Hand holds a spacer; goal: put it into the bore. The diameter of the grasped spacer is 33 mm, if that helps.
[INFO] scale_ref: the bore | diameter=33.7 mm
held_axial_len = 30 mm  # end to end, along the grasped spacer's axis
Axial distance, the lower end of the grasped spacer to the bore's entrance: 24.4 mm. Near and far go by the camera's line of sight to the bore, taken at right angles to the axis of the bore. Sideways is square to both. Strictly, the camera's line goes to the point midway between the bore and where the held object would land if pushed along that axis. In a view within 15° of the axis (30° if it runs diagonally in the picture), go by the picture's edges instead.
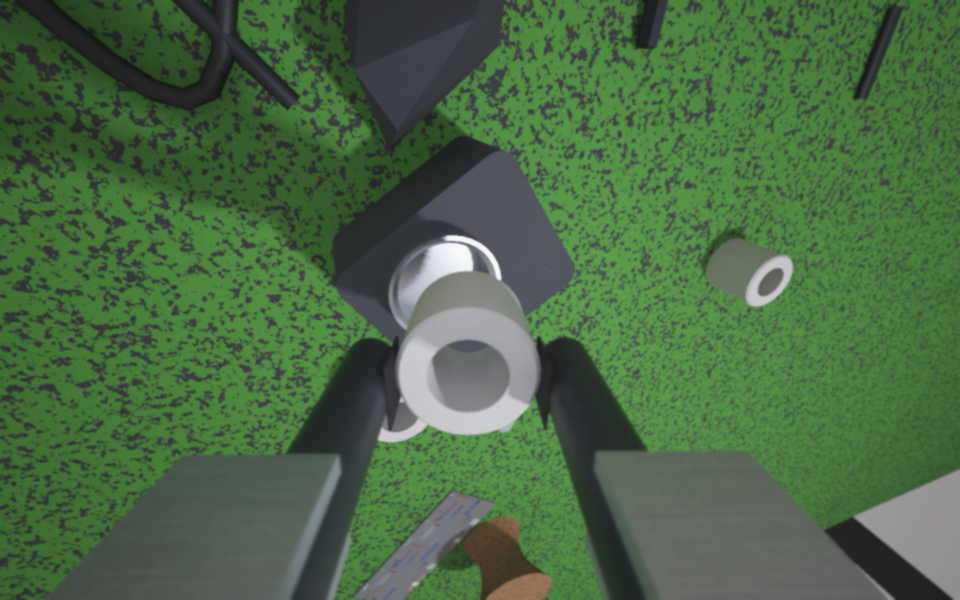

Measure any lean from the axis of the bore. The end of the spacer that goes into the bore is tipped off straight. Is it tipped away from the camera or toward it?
away
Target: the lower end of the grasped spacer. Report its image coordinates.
[468, 324]
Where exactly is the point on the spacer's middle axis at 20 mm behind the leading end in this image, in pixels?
[468, 355]
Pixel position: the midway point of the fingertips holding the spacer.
[468, 364]
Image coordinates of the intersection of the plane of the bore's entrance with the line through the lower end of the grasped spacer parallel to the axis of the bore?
[446, 288]
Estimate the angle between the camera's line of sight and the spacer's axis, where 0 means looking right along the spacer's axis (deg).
23
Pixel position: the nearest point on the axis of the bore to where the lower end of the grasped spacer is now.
[469, 327]
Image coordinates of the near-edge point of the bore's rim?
[424, 253]
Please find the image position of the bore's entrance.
[447, 291]
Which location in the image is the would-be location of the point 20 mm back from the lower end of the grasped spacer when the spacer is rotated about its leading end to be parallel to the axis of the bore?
[492, 364]
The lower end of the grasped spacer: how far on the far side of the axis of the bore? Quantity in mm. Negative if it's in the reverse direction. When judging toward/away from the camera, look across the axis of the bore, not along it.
-1.4
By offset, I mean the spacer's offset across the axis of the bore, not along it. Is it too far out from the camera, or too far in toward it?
Too far in toward the camera, 1.4 mm.
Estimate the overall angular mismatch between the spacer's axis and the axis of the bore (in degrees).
20
